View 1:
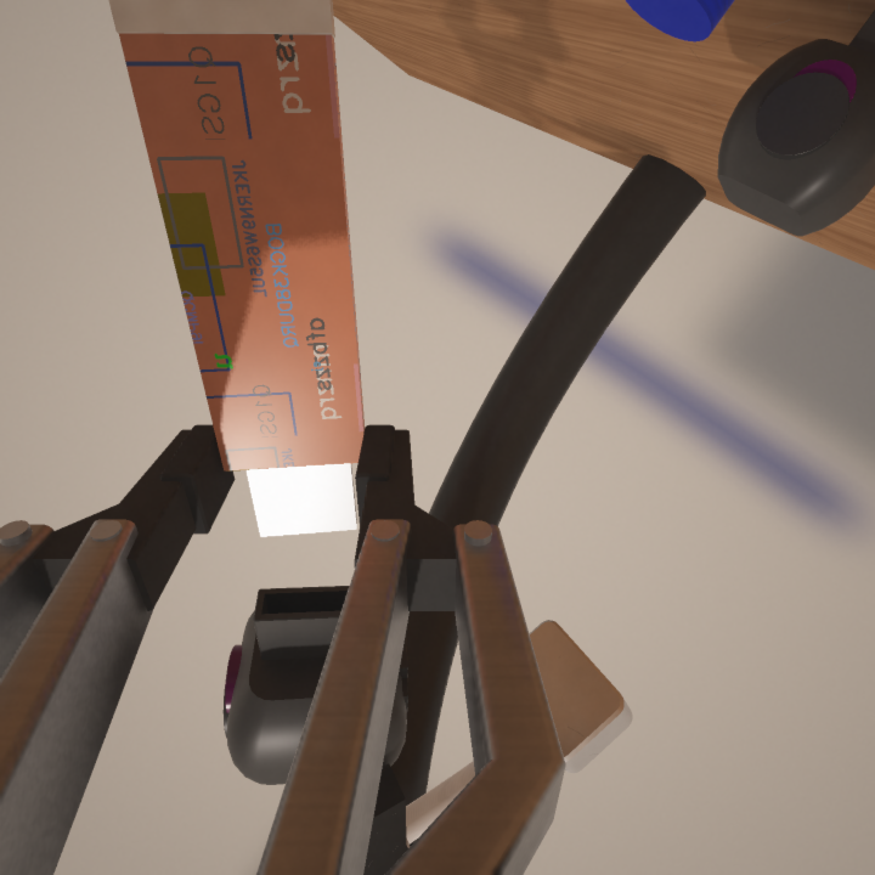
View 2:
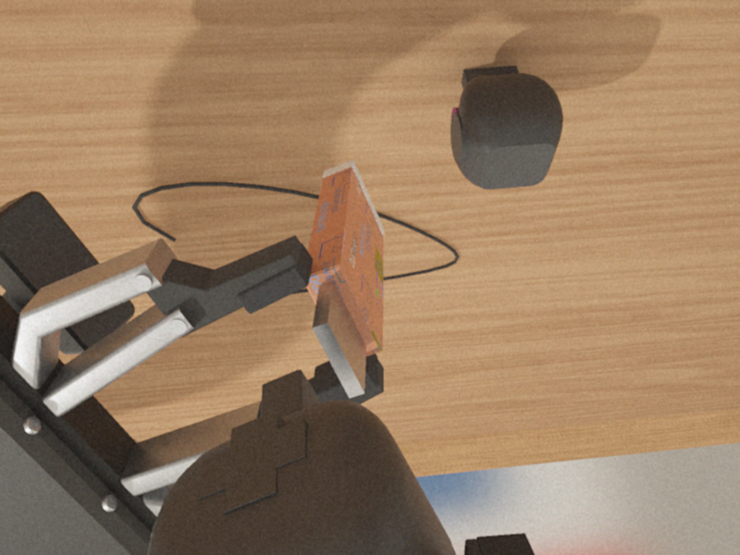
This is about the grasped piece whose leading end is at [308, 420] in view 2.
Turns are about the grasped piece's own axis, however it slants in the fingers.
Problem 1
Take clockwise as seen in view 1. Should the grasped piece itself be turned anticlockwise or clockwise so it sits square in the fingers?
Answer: anticlockwise
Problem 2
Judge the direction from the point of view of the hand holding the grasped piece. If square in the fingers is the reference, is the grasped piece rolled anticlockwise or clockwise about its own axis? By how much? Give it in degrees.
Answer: 23° anticlockwise
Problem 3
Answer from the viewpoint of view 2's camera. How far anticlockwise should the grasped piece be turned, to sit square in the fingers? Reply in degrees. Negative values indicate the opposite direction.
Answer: -23
